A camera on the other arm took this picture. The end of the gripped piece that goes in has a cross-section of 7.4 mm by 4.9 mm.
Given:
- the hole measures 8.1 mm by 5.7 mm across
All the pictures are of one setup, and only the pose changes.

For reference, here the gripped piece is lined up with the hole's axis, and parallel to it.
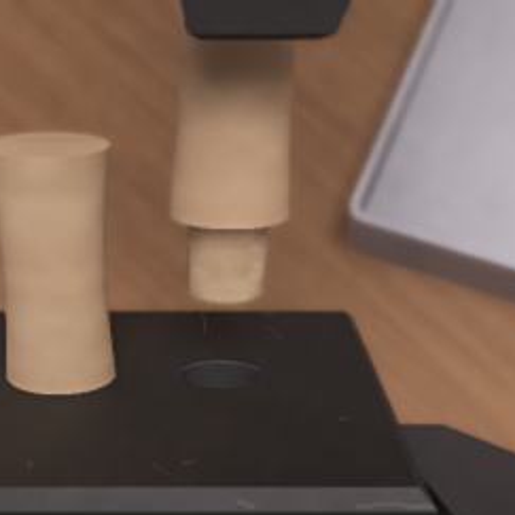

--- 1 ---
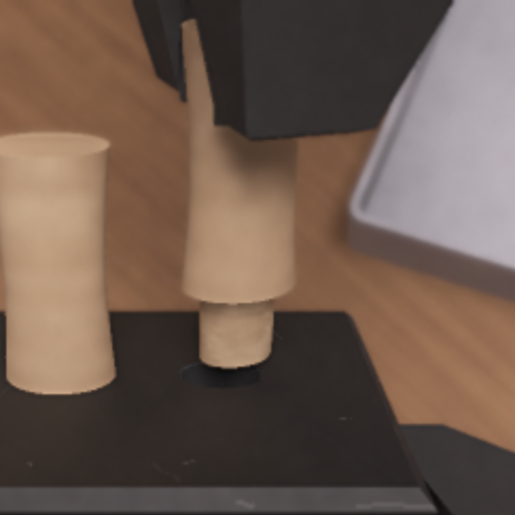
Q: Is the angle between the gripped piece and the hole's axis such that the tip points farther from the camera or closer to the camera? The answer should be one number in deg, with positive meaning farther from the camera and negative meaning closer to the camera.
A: 2

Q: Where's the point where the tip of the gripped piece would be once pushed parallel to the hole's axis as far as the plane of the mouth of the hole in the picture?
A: (233, 373)

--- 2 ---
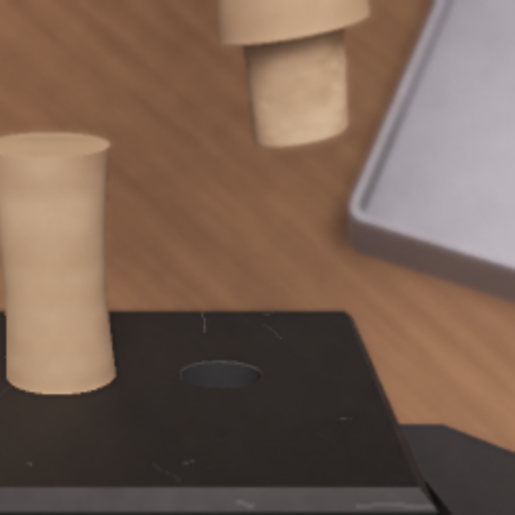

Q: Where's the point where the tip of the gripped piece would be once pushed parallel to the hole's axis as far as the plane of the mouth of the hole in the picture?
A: (275, 416)

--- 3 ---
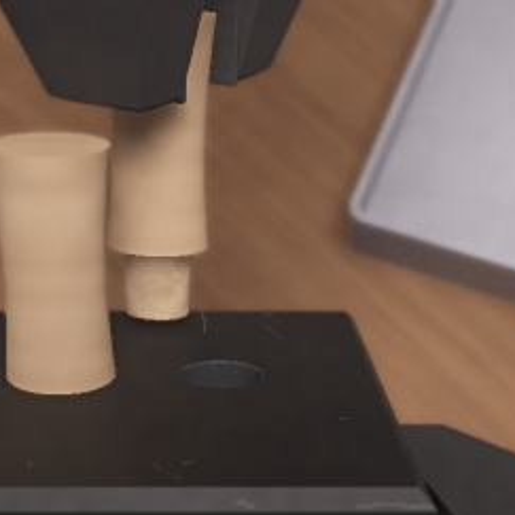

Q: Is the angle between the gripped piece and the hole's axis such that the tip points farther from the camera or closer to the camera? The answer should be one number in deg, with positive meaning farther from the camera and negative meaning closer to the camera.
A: -4

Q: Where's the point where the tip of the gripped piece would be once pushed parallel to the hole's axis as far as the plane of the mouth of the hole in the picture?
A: (156, 317)

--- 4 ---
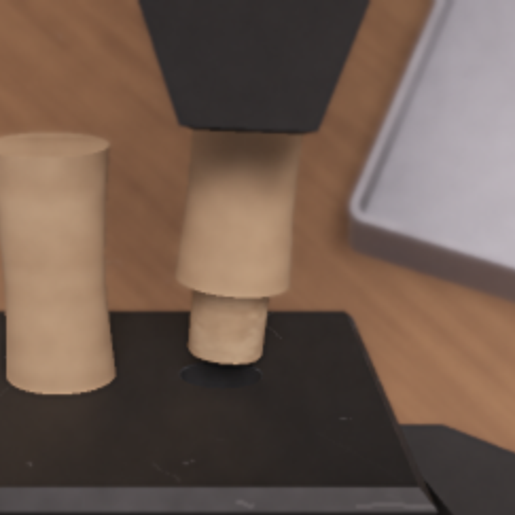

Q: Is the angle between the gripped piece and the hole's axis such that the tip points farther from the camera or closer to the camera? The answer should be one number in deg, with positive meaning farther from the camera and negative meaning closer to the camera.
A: -1

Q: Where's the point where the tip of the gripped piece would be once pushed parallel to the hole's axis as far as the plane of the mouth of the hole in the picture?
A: (223, 373)
